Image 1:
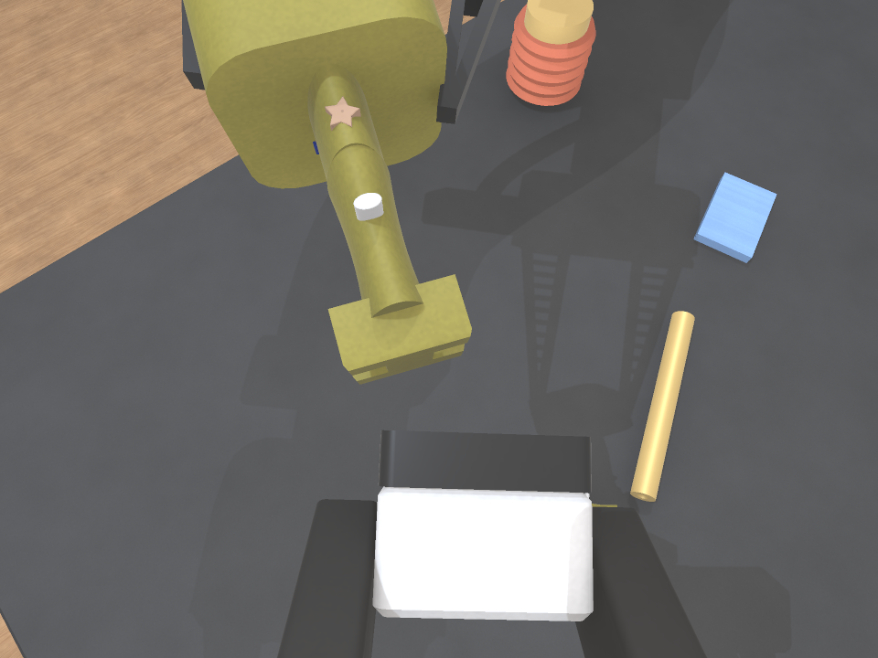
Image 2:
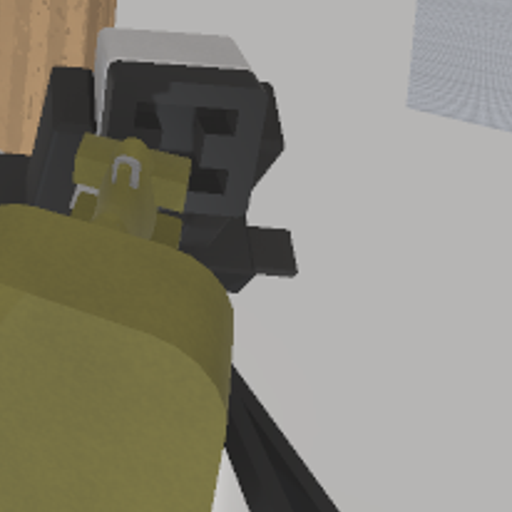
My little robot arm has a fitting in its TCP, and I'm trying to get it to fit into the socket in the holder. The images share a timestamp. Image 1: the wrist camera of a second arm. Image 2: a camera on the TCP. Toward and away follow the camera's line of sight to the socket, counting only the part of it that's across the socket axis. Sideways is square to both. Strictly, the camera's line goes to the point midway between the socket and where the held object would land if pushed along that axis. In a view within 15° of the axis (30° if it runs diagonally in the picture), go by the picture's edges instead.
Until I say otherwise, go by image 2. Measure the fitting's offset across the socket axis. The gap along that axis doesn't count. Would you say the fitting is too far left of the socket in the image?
Yes
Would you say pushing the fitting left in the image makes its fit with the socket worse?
Yes
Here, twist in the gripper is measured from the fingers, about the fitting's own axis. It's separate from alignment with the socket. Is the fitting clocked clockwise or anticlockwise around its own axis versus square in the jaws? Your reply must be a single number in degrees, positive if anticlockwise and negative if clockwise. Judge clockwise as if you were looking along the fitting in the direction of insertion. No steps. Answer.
0
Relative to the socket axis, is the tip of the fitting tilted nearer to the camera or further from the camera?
Further
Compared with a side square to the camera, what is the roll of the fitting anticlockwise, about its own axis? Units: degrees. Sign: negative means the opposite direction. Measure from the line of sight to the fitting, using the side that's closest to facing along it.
7
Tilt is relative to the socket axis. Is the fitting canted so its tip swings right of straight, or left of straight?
Right
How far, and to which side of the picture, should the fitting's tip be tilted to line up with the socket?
16° to the left
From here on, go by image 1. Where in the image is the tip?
(410, 362)
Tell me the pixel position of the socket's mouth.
(477, 434)
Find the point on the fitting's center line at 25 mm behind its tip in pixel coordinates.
(369, 218)
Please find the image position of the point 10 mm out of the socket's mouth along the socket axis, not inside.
(478, 372)
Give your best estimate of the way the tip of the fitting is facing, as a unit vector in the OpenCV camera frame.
[0.28, 0.94, -0.18]
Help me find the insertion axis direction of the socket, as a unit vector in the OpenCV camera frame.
[-0.03, 0.98, -0.18]
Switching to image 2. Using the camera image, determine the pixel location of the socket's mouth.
(181, 148)
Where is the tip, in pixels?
(132, 187)
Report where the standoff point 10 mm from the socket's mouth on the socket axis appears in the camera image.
(193, 179)
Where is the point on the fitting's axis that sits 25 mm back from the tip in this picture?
(108, 270)
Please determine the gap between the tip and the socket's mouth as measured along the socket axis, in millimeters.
11 mm
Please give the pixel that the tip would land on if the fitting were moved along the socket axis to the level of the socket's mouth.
(123, 154)
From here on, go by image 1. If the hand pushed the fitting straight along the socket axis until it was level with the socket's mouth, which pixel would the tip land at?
(407, 432)
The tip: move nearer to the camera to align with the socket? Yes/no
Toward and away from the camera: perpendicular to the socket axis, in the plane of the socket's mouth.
No
